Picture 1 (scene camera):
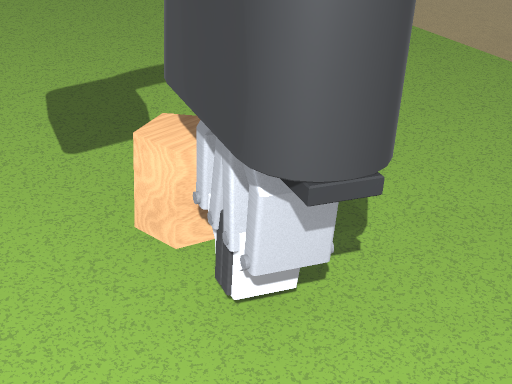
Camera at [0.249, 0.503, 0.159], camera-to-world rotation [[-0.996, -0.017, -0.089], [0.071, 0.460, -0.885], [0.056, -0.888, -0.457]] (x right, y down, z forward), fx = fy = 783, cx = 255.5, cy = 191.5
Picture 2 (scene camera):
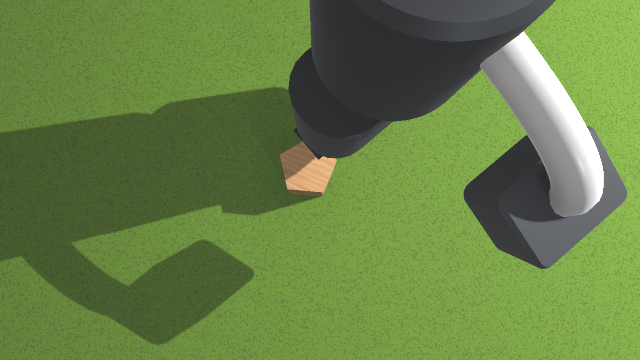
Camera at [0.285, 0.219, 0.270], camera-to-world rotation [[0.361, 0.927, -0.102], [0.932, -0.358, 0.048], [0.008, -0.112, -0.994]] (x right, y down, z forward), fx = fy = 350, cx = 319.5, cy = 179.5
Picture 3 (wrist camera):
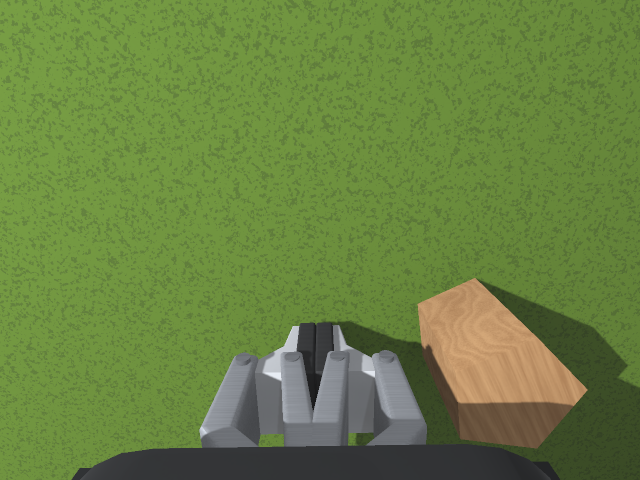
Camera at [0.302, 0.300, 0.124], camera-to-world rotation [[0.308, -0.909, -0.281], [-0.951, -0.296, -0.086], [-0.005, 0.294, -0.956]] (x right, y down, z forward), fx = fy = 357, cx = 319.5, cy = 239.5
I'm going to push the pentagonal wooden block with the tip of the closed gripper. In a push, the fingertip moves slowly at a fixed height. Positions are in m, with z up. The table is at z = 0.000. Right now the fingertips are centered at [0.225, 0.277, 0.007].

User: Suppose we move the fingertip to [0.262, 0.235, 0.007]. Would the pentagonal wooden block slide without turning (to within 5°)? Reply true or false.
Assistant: false

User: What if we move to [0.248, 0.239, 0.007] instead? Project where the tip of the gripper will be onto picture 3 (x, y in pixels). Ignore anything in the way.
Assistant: [432, 327]

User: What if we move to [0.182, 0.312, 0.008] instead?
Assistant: [201, 417]

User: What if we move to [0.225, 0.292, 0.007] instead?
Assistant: [277, 341]

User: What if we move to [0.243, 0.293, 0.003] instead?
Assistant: [290, 294]
